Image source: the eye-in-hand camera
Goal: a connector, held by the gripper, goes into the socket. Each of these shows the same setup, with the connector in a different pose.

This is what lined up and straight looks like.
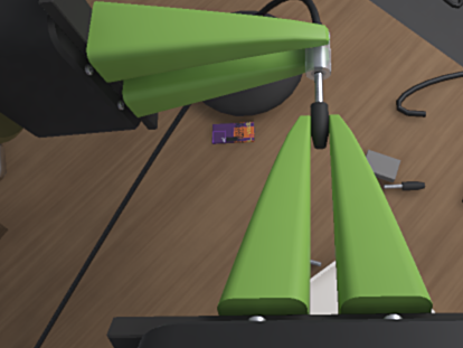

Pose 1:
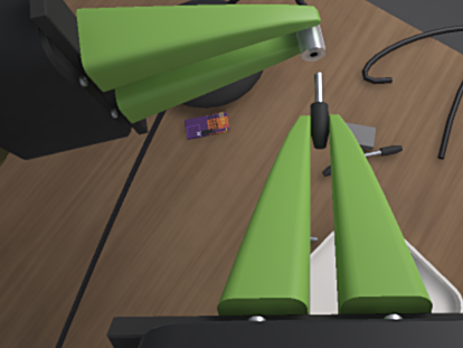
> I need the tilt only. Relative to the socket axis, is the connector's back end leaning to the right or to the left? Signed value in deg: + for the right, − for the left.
-10
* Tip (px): (318, 73)

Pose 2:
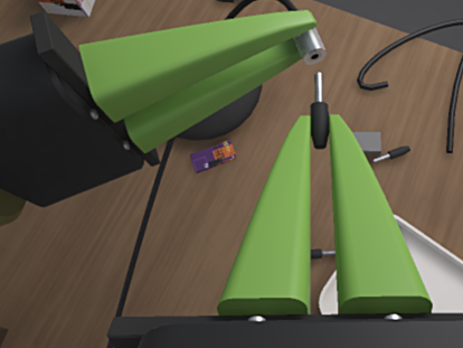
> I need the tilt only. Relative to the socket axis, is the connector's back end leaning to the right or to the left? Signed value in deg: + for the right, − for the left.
-19
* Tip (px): (318, 73)

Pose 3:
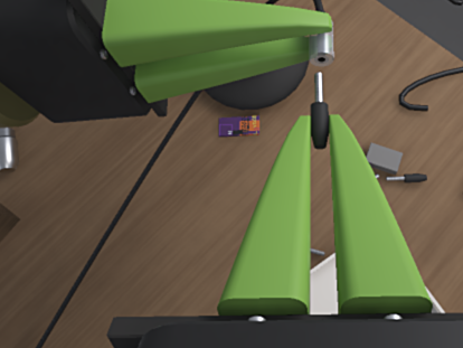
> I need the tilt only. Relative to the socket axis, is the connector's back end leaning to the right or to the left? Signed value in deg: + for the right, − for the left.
0
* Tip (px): (318, 73)

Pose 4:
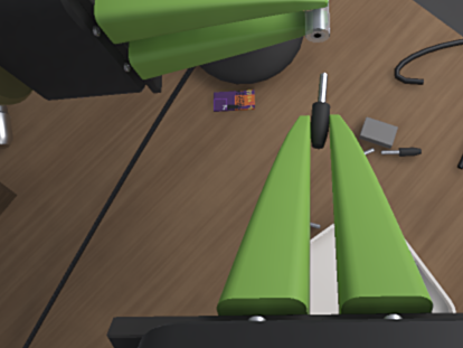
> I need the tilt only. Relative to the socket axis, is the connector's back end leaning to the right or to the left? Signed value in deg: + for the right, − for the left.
-5
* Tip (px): (323, 74)

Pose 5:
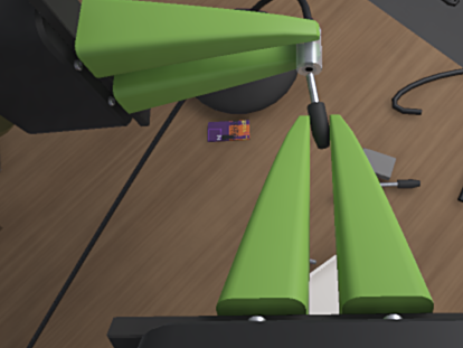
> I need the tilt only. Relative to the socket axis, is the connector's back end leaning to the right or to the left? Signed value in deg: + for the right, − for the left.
9
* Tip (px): (309, 74)

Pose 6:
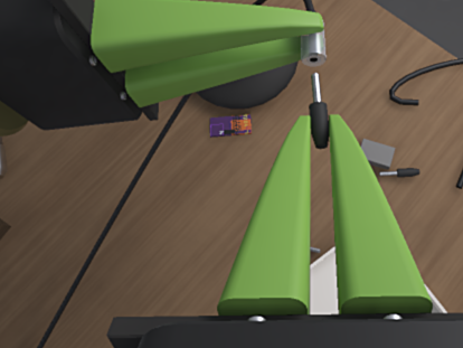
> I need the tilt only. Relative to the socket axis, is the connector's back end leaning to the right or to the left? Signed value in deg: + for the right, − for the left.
2
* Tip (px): (314, 74)

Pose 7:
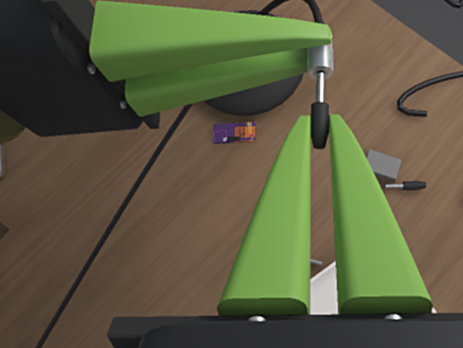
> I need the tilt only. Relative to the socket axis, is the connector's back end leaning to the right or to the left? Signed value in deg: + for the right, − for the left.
-2
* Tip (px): (320, 73)
